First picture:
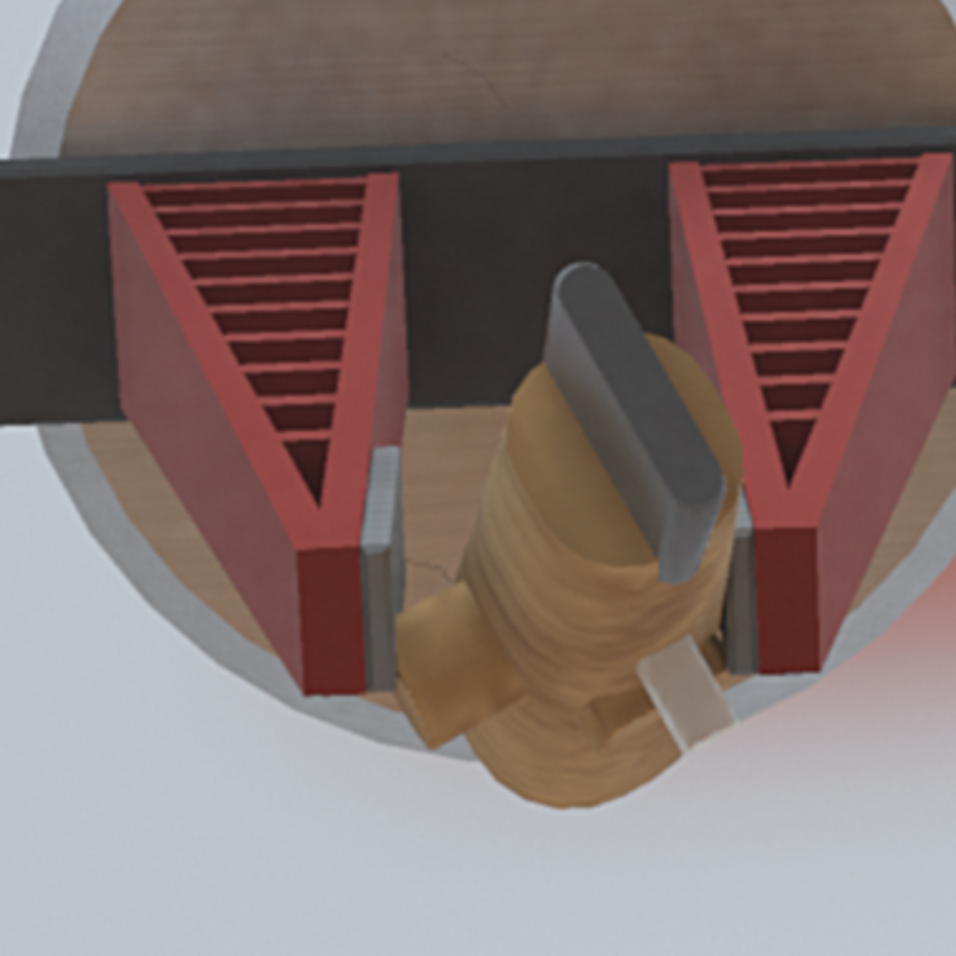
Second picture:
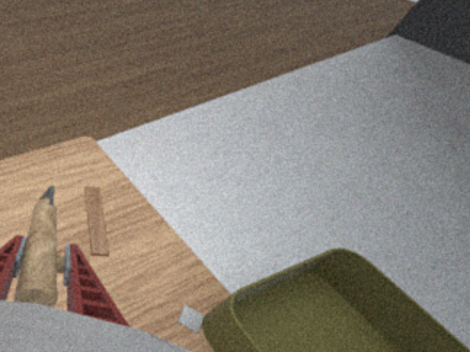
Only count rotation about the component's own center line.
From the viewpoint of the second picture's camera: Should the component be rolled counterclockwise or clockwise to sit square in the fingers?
counterclockwise
